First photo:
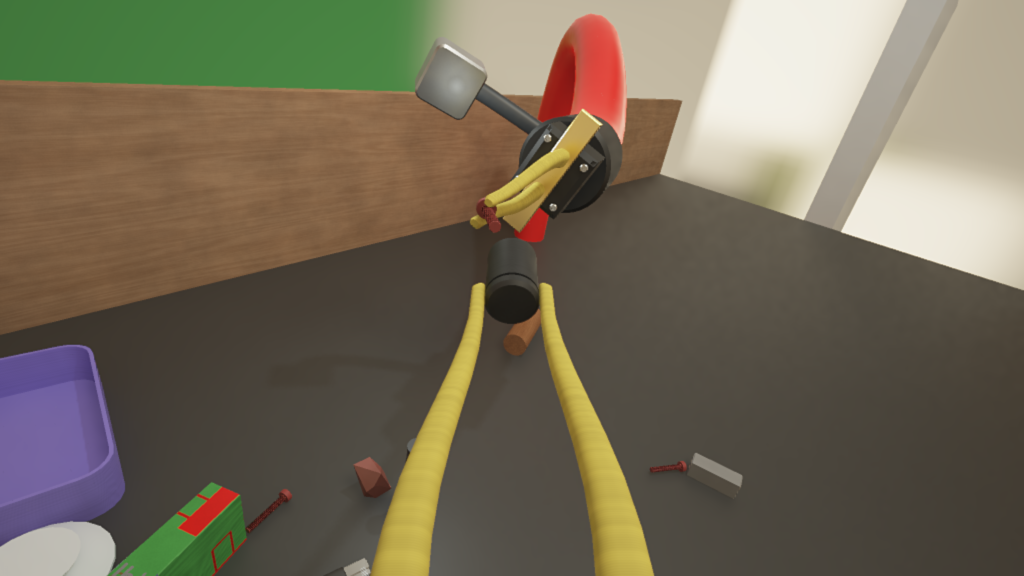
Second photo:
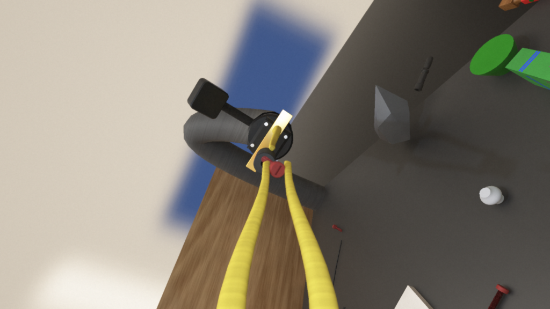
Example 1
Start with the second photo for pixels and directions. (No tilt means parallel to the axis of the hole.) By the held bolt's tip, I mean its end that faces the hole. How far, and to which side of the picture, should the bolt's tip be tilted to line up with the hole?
16° to the right
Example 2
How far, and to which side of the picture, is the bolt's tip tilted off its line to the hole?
16° to the left
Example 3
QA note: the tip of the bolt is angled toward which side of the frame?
Left
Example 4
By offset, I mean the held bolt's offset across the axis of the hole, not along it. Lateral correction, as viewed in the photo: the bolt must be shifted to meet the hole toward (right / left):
Left
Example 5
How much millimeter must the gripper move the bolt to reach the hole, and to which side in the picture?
1.0 mm to the left
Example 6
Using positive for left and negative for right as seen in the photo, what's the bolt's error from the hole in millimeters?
-1.0 mm
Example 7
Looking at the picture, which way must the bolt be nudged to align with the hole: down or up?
Down
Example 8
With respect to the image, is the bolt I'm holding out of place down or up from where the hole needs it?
up
